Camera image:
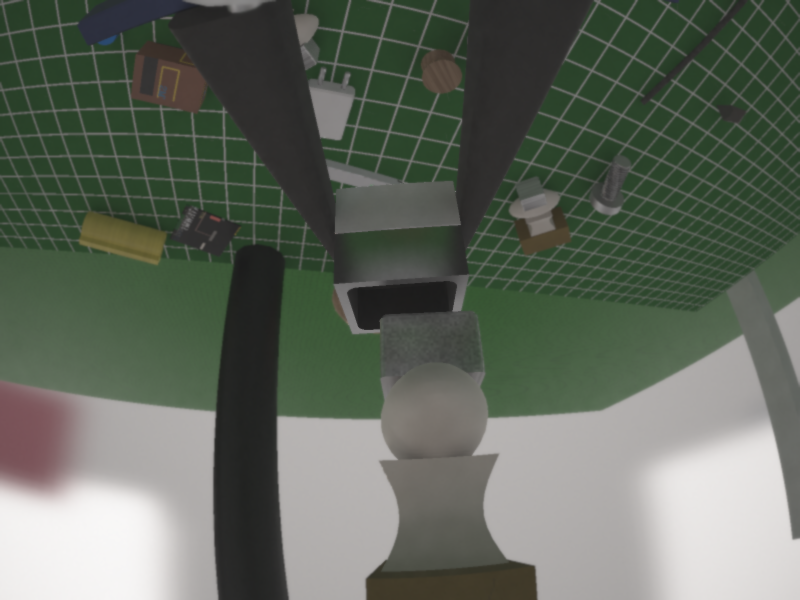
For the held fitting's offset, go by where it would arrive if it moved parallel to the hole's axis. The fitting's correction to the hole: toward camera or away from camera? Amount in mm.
Toward camera, 2.2 mm.
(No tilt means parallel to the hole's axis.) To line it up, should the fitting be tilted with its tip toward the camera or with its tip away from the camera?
Tilt it 6° with its tip toward the camera.
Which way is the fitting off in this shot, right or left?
It's off to the right.
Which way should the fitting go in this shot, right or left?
It should go left.
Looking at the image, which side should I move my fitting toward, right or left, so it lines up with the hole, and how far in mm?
Left, 6.3 mm
